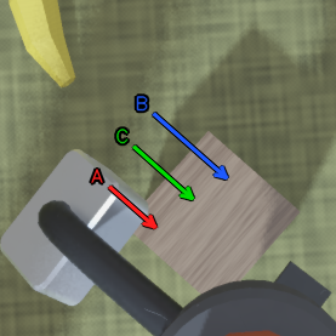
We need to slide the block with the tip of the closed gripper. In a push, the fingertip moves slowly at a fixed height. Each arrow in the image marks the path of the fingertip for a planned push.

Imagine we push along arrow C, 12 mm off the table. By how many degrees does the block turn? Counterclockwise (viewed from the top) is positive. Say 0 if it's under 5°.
0
